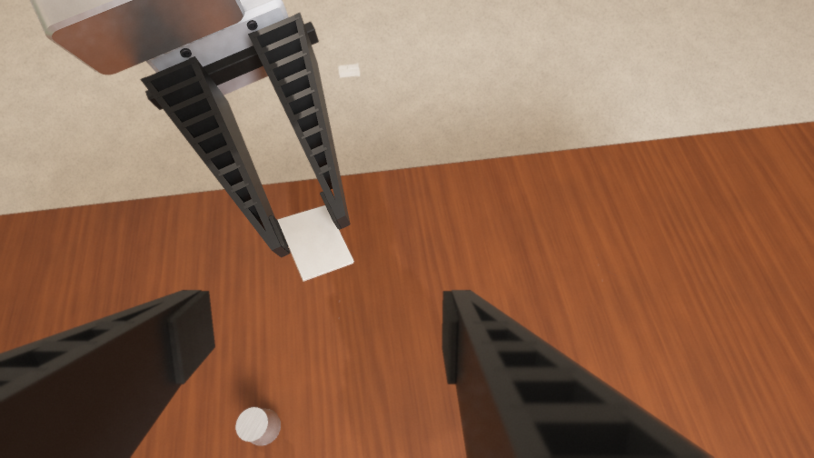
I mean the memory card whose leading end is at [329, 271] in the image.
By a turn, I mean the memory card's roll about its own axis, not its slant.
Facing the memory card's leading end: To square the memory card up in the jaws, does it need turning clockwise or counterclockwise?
counterclockwise
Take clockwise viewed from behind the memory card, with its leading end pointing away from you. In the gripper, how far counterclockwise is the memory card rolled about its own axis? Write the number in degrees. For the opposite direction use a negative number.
19
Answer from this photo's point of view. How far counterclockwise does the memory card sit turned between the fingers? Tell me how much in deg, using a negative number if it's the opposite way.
-19
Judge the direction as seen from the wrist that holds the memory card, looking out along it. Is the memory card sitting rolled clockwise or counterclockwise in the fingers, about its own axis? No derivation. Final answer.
counterclockwise
